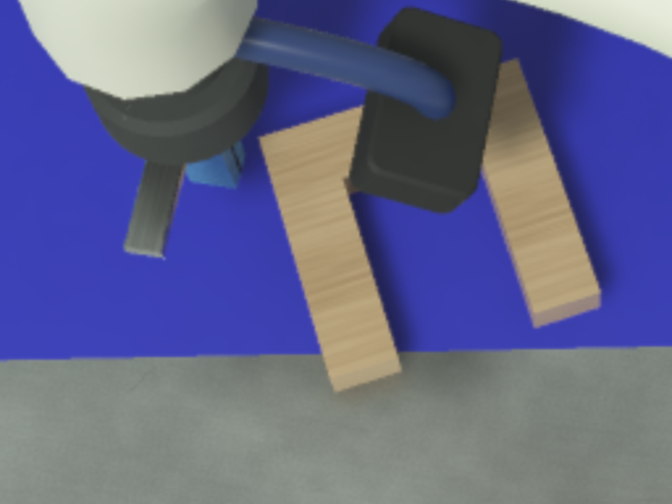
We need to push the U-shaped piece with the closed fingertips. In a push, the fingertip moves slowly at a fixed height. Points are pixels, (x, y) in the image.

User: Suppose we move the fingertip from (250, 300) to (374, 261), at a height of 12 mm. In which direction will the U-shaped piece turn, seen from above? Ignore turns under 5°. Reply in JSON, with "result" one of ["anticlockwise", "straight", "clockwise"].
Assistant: {"result": "anticlockwise"}

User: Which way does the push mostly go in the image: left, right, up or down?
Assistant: right
